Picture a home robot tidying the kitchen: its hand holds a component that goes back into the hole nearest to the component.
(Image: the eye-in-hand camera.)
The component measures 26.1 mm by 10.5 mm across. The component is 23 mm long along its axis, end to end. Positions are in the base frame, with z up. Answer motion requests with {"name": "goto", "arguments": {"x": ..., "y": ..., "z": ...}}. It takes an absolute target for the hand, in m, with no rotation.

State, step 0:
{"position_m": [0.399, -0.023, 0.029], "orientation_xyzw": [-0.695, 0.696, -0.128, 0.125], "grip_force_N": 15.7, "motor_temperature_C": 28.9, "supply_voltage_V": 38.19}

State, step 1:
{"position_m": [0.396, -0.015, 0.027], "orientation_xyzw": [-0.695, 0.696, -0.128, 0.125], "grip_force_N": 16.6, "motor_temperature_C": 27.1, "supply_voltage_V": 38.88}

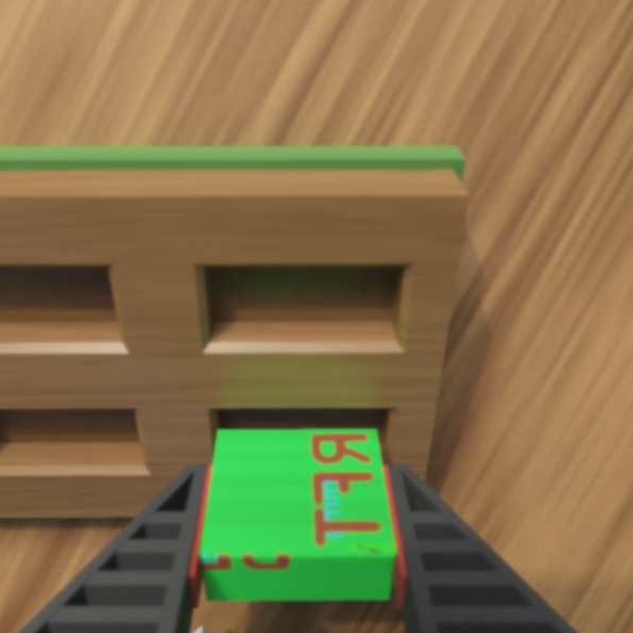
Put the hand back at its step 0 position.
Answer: {"name": "goto", "arguments": {"x": 0.399, "y": -0.023, "z": 0.029}}
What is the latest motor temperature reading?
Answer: 27.1 C
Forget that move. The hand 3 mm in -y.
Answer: {"name": "goto", "arguments": {"x": 0.396, "y": -0.018, "z": 0.027}}
